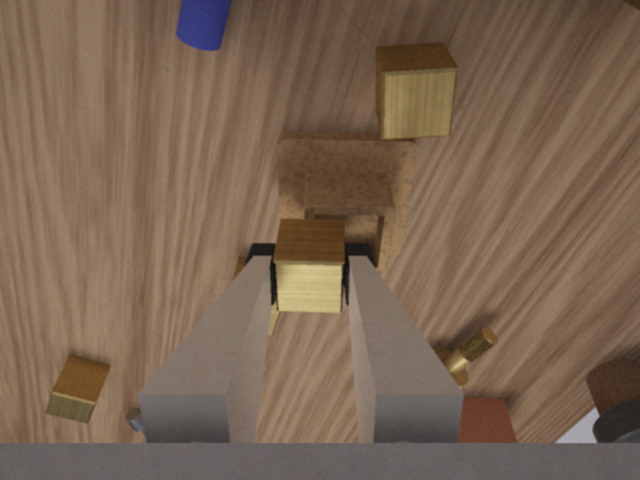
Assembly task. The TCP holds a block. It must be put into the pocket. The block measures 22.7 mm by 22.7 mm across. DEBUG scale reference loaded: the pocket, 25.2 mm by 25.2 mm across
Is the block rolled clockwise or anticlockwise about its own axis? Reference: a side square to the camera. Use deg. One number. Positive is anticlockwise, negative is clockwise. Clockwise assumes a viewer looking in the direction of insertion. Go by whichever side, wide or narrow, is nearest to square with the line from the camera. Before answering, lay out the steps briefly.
Across its leading end, its midline runs from (284, 242) to (341, 243)
Square to the camera, that would run from (284, 240) to (341, 245)
So it's rolled about 4° anticlockwise
Answer: 4
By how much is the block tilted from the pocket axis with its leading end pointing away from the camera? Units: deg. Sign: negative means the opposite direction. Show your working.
Leading end at (313, 242)
20 mm back along its center line: (309, 279)
If it were straight, that would be at (312, 280)
The difference has a component of 1.5 px nearer to the camera
At about 2.13 px/mm, that's 1.5 / 2.13 = 0.7 mm
Its rear end leans asin(0.7 / 20) = 2° that way, so its leading end points further from the camera
Answer: 2
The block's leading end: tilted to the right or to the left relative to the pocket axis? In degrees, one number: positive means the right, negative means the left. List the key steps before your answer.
Leading end at (313, 242)
20 mm back along its center line: (309, 279)
If it were straight, that would be at (312, 280)
The difference has a component of 2.3 px to the left
At about 2.96 px/mm, that's 2.3 / 2.96 = 0.8 mm
Its rear end leans asin(0.8 / 20) = 2° that way, so its leading end points to the right
Answer: 2
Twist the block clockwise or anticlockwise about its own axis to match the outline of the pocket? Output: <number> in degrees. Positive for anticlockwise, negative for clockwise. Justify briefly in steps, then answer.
Across its leading end, its midline runs from (284, 242) to (341, 243)
Matched to the pocket, that would run from (284, 241) to (341, 244)
So it's rolled about 1° anticlockwise
Answer: -1
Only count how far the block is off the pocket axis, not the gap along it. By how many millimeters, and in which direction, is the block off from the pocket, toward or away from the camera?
1.9 mm toward the camera
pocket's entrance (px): (347, 242)
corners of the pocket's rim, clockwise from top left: (314, 214), (384, 215), (378, 267), (313, 266)
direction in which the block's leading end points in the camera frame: [0.04, -0.61, 0.79]
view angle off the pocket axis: 40 deg
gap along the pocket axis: 2.2 mm
